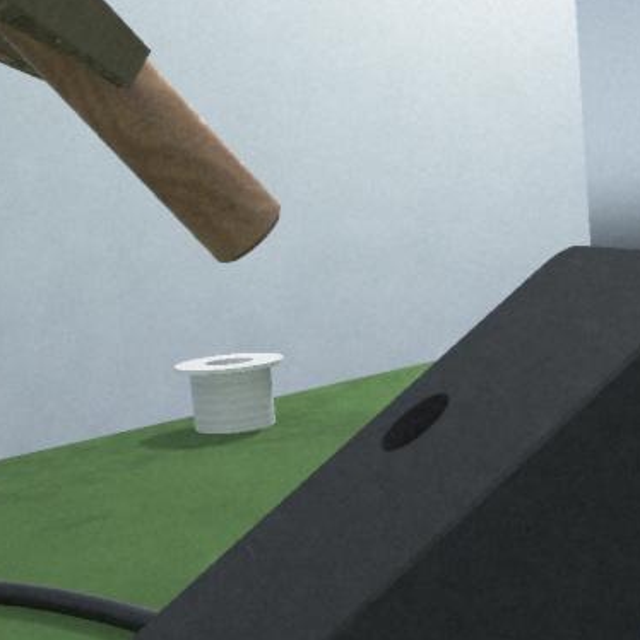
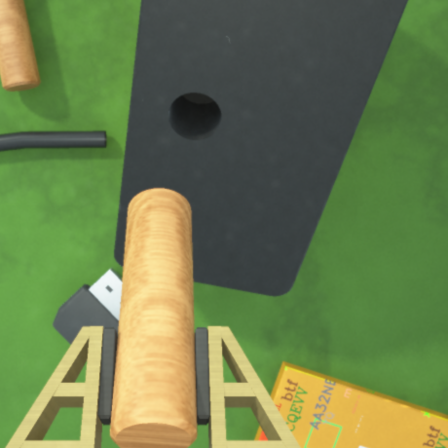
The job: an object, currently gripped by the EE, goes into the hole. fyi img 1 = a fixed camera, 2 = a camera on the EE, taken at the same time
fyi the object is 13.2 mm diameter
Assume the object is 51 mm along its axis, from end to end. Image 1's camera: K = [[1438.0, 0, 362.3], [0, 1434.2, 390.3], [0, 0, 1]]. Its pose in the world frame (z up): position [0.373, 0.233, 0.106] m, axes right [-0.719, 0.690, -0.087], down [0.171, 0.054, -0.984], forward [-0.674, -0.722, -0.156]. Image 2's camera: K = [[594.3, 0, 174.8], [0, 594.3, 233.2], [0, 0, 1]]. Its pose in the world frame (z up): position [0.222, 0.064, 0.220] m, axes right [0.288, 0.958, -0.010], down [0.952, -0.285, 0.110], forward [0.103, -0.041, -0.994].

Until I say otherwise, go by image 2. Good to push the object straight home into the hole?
Not yet. Swing the object's tail end 7.2° left and 4.2° to the near side, pivoting on its tip. Move the object 3.9 mm right. Then slide it straight in.
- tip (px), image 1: (252, 236)
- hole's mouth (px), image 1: (414, 422)
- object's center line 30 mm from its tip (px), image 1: (118, 93)
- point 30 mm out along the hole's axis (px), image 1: (298, 282)
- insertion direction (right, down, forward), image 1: [0.62, 0.74, 0.28]
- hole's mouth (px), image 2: (194, 117)
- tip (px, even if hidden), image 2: (159, 209)
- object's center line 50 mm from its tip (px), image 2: (153, 436)
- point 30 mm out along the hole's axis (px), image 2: (182, 184)
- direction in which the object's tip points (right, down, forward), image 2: [0.00, -0.72, 0.70]
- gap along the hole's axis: 39.6 mm
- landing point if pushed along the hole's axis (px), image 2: (179, 115)
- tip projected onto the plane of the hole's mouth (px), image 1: (405, 420)

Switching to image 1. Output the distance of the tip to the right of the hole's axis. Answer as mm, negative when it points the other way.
-1.0

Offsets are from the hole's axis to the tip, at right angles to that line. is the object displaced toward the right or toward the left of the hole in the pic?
toward the left
